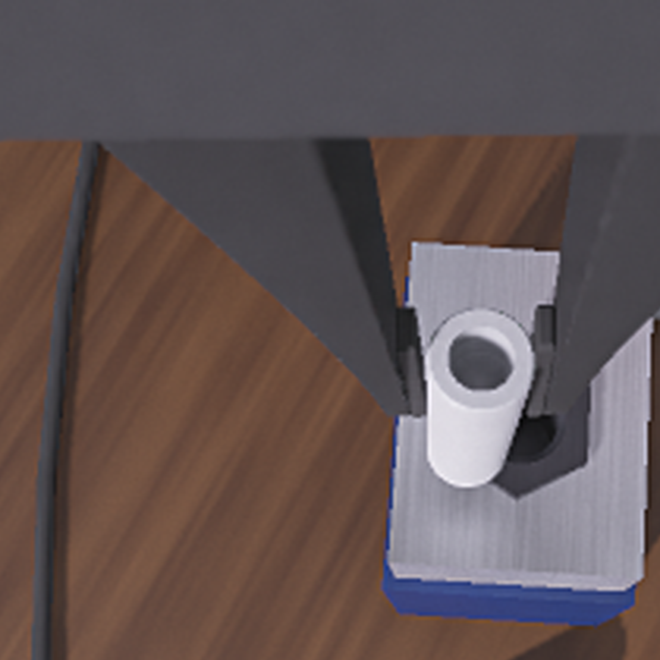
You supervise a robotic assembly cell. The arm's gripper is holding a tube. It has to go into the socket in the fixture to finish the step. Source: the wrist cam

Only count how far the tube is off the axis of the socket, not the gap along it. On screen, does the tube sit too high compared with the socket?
No
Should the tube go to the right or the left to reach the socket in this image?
The right
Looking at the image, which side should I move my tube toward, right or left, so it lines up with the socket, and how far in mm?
Right, 9.8 mm
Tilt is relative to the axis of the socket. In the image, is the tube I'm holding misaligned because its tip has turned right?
No
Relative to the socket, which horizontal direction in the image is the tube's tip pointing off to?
Left
